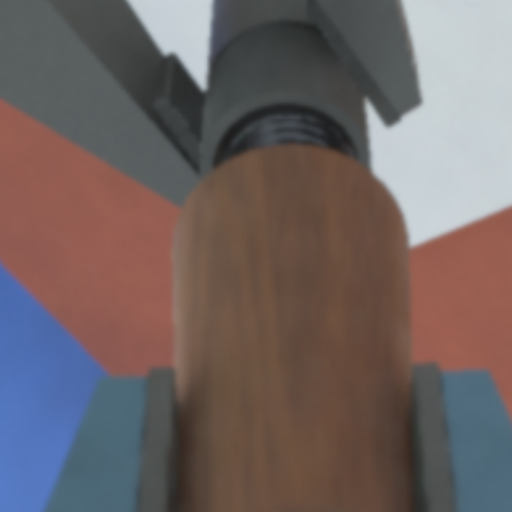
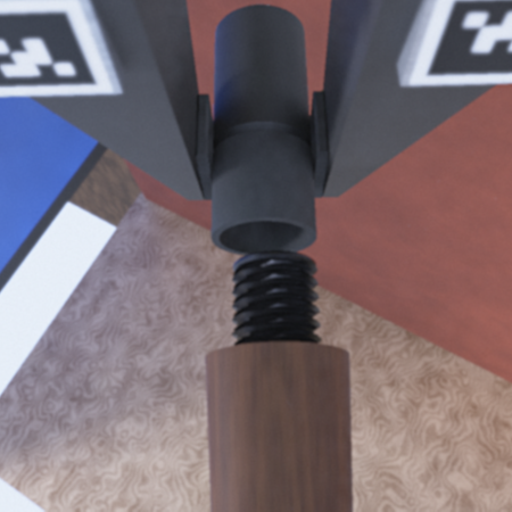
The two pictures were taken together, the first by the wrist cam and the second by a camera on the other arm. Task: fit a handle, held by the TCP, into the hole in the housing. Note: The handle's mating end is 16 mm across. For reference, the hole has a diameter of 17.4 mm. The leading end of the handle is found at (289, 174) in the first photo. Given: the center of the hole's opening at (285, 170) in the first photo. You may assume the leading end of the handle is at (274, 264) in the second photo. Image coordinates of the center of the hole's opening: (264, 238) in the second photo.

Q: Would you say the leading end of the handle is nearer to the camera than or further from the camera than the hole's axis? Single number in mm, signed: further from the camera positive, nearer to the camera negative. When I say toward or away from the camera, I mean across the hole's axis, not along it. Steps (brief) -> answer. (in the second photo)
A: The second photo: tip at (274, 264), hole at (264, 238)
The first photo: tip at (289, 174), hole at (285, 170)
Let g be the gap along the axis, d the offset away from the second photo's camera, and s the offset to the right in the second photo
s ≈ 1.8 mm
In the second photo it looks 4.7 mm out along the axis: 0.93 g + 0.37 d = 4.7
In the first photo it looks 0.4 mm out along the axis: 0.47 g + 0.74 d - 0.48 s = 0.4
Solving: g = 5.9 mm, d = -2.0 mm
Answer: -2.0
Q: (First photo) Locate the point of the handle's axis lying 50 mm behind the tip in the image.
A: (295, 444)
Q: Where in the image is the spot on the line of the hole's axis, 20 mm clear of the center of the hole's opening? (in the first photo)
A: (287, 259)
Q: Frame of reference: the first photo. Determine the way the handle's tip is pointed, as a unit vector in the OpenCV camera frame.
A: [0.00, -0.60, 0.80]
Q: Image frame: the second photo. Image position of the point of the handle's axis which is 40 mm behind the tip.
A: (281, 505)
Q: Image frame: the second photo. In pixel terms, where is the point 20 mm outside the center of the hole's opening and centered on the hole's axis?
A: (266, 343)
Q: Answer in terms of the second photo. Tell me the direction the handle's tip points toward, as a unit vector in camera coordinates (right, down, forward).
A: [-0.01, -0.91, 0.42]
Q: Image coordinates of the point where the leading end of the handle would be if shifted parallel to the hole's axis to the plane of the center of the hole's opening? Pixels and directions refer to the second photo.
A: (273, 234)
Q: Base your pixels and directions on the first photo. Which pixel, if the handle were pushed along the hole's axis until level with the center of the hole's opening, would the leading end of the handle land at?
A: (289, 149)
